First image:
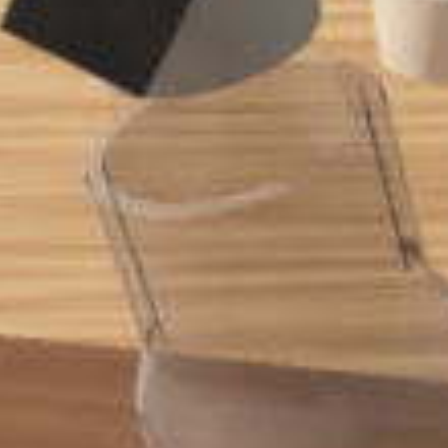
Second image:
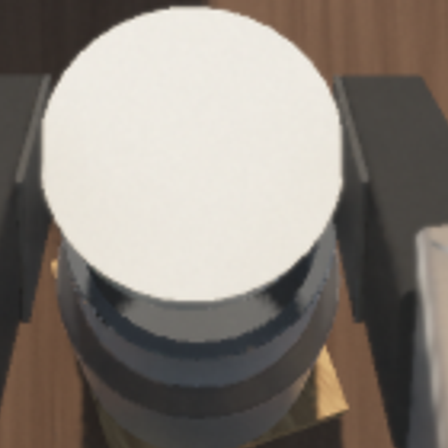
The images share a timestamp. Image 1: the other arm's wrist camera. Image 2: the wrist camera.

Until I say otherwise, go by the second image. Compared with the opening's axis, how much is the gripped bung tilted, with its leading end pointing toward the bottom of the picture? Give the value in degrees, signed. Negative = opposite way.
-1
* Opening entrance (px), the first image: (232, 128)
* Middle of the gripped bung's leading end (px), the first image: (204, 42)
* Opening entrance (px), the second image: (199, 221)
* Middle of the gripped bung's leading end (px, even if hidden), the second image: (189, 200)
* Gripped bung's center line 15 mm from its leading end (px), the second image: (191, 169)
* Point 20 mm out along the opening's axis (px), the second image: (199, 181)
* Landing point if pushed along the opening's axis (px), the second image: (189, 223)
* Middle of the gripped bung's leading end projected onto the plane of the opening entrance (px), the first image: (232, 133)
